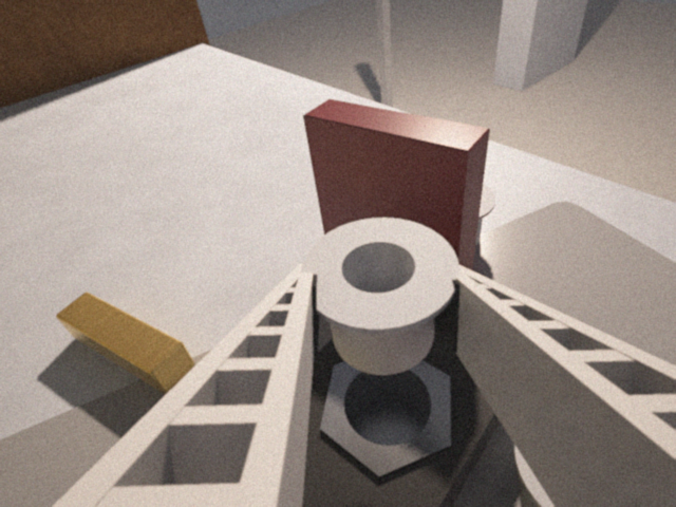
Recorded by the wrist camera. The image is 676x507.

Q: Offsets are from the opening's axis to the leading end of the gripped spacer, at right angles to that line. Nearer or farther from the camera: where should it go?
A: nearer
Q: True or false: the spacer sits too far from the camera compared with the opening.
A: True
